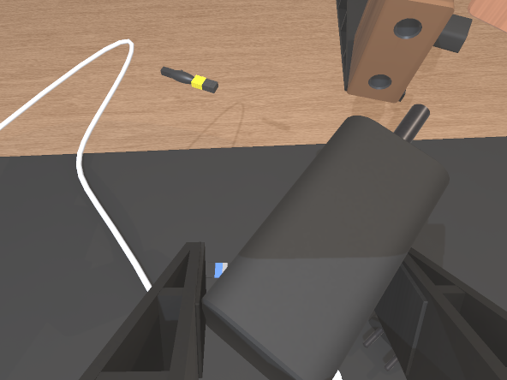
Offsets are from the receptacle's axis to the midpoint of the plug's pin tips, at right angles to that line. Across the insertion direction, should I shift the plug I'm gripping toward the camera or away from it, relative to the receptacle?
I should shift it toward the camera.
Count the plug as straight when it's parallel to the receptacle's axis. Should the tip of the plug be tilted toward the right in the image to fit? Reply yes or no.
no
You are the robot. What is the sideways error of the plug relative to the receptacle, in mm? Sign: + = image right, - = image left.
+3.6 mm
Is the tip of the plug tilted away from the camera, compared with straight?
Yes
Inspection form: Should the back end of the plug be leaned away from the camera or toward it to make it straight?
The back end should be leaned 9° away from the camera.
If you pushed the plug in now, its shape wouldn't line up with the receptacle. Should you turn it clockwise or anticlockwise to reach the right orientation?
Turn it anticlockwise.
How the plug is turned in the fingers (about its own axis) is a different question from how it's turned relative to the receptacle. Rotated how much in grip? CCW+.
-4°
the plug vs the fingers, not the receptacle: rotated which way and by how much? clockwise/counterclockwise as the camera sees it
clockwise, 4°
